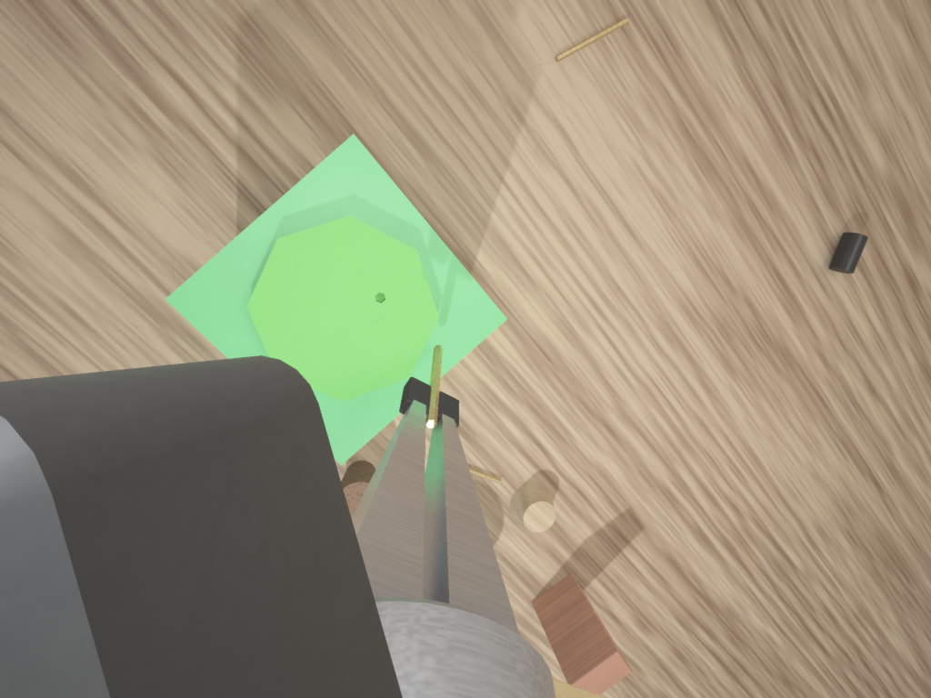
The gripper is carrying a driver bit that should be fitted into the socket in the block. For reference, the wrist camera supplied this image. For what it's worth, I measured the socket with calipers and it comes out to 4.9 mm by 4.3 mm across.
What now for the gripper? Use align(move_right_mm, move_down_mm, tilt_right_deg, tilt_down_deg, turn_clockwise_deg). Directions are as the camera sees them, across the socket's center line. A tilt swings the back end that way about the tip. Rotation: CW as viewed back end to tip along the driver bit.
align(-25.4, -23.4, 10, -18, 19)
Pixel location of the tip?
[438, 348]
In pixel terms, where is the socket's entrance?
[380, 297]
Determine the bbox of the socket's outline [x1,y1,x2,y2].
[375, 292, 385, 303]
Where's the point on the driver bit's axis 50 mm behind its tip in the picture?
[432, 414]
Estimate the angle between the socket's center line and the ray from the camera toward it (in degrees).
6°
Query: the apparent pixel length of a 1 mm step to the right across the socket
2.3
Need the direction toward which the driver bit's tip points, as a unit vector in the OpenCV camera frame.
[0.00, -0.50, 0.87]
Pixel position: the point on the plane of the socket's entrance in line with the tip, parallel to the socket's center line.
[437, 347]
